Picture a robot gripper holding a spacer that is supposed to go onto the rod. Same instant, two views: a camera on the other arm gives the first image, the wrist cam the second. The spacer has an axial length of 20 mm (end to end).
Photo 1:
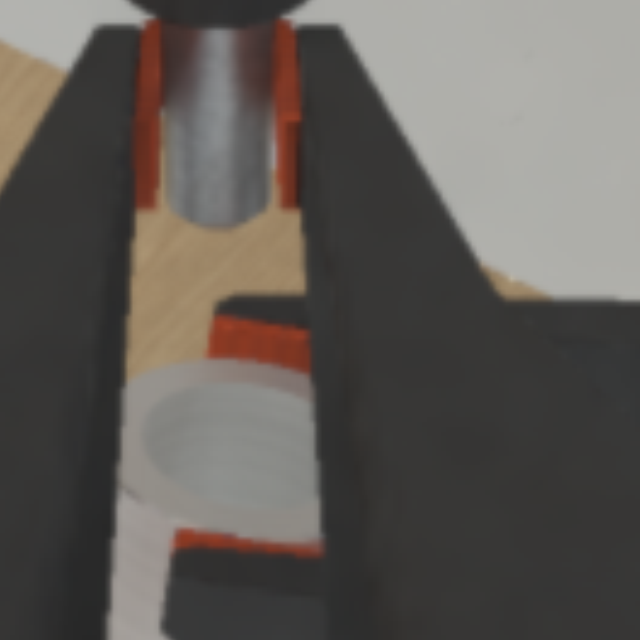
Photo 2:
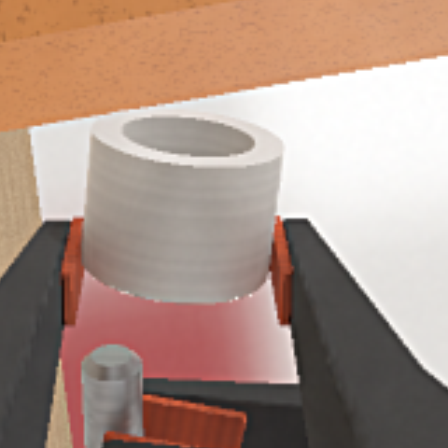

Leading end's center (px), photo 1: (248, 443)
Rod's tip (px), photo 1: (218, 210)
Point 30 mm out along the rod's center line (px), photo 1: (218, 477)
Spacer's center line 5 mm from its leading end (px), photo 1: (240, 490)
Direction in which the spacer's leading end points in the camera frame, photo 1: [0.13, -0.91, -0.38]
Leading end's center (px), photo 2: (174, 265)
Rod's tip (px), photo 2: (111, 355)
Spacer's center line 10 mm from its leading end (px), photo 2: (181, 200)
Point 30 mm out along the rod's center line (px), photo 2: (105, 176)
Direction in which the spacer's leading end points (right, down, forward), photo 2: [-0.11, 0.94, 0.33]
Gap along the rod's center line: 17.5 mm
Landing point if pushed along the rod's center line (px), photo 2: (174, 368)
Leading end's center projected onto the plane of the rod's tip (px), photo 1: (249, 278)
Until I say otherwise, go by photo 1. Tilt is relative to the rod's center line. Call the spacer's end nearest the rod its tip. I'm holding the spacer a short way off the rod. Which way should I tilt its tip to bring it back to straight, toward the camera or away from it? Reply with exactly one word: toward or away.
toward
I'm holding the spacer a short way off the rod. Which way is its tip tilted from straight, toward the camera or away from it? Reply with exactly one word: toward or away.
away
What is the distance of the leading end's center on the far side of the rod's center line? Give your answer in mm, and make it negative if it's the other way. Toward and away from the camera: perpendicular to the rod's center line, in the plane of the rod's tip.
-10.0
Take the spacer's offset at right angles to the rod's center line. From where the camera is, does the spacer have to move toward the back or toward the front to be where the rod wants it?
back
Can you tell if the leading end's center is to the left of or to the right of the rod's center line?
Right
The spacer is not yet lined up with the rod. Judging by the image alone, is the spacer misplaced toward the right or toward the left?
Toward the right
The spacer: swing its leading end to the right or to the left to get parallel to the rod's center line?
Left
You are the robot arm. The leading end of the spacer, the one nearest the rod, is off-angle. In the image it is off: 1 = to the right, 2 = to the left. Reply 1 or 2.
1
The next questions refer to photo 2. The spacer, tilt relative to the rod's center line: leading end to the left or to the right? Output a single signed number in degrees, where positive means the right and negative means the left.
-6
